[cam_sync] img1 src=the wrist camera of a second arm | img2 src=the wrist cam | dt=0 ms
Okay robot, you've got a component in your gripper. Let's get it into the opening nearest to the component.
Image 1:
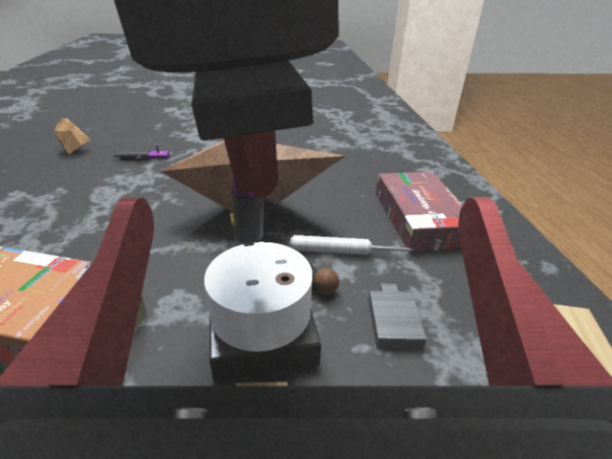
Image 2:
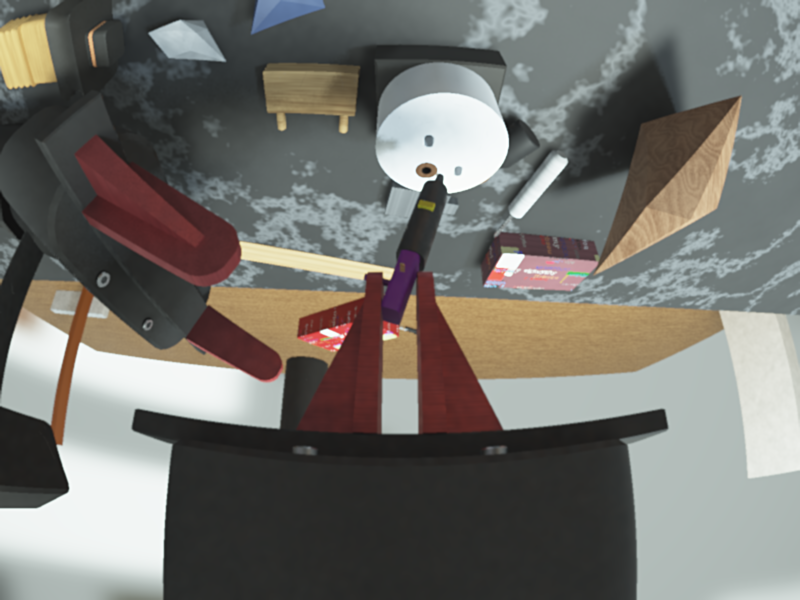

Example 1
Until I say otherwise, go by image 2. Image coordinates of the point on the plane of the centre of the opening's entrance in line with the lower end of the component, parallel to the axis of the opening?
x=436, y=141
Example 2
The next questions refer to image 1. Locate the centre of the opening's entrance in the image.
x=252, y=282
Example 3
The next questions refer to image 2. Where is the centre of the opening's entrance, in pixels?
x=428, y=141
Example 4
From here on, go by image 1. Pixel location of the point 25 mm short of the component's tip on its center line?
x=248, y=204
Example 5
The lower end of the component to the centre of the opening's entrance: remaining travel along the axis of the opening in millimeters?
19.4 mm
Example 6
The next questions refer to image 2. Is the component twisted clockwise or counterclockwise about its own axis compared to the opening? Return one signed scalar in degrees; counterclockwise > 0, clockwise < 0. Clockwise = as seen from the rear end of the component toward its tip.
+1.9
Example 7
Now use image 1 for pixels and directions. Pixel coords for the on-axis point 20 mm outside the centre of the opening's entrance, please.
x=249, y=246
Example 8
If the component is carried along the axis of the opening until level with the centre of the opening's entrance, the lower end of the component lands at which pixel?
x=251, y=278
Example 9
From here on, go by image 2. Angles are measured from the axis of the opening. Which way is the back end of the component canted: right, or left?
It's canted left.
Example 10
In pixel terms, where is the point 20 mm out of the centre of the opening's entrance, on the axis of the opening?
x=432, y=180
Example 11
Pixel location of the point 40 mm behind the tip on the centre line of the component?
x=402, y=283
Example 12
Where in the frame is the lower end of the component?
x=440, y=178
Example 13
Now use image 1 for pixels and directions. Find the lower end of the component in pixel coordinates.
x=248, y=243
